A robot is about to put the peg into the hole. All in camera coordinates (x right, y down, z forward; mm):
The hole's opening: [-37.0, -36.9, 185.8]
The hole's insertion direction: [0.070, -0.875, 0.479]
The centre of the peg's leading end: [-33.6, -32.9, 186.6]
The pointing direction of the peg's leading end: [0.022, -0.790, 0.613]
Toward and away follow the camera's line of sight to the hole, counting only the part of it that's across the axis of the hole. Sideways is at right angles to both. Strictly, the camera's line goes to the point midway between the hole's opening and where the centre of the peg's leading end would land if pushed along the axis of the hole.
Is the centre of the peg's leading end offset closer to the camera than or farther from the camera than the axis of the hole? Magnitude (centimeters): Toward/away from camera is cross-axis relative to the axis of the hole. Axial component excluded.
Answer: farther, 0.15 cm
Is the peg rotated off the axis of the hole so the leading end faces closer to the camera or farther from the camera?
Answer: farther
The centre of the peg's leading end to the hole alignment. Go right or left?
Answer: left
